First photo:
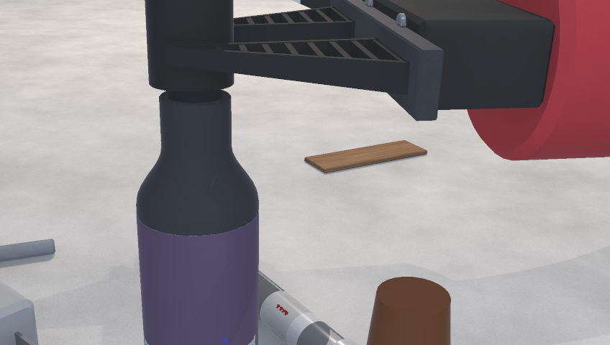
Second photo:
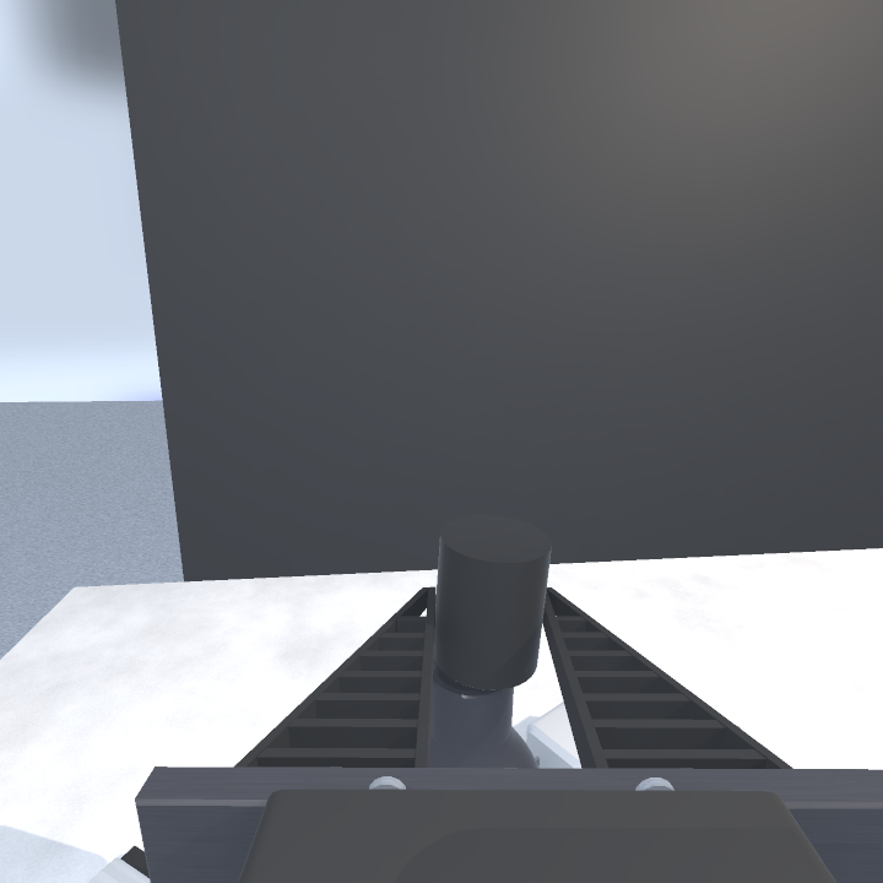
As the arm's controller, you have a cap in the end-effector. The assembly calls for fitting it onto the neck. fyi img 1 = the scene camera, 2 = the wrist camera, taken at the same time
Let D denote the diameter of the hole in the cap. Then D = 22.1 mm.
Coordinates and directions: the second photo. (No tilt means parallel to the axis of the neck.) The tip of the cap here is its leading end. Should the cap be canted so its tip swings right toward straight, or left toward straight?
Right

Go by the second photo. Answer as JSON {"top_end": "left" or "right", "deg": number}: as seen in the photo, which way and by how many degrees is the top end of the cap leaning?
{"top_end": "right", "deg": 3}

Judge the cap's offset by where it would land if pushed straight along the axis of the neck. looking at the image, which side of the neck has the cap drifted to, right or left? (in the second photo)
right

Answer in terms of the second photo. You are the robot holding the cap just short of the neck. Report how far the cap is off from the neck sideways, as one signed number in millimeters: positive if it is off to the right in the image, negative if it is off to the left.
+3.3 mm

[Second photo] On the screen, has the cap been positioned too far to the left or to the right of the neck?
It has been positioned too far to the right.

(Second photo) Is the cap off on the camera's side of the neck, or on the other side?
the other side
